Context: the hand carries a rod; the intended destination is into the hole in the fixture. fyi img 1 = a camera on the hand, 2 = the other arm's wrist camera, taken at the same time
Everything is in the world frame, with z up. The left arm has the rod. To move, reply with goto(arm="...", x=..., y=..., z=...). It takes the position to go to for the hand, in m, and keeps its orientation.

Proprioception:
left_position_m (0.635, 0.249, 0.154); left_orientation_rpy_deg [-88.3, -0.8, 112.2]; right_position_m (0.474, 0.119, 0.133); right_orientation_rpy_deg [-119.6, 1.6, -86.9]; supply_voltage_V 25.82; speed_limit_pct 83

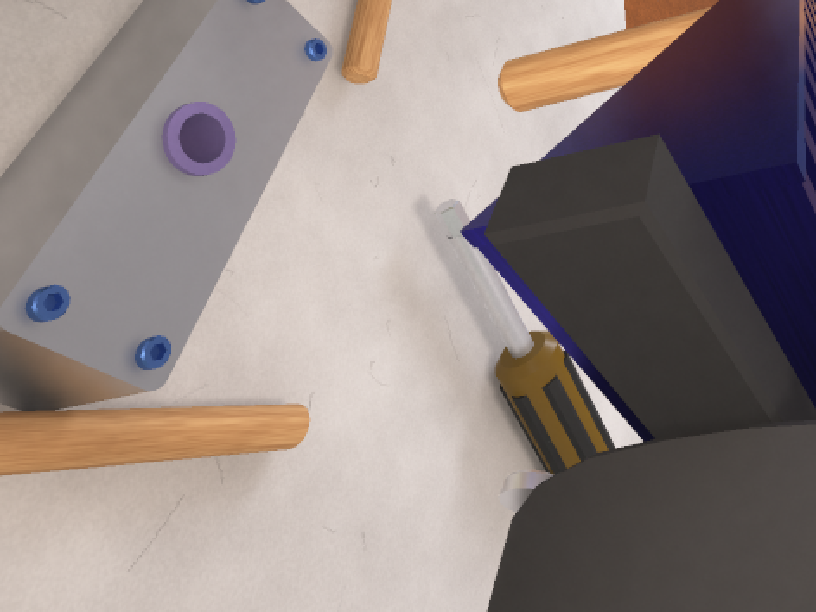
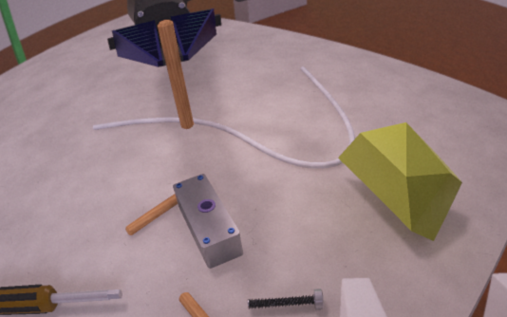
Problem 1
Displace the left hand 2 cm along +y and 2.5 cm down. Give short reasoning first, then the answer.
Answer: Now at (0.635, 0.249, 0.154)
Move by (0.000, 0.020, -0.025)
x: 0.635 + 0.000 = 0.635
y: 0.249 + 0.020 = 0.269
z: 0.154 - 0.025 = 0.129
Answer: goto(arm="left", x=0.635, y=0.269, z=0.129)
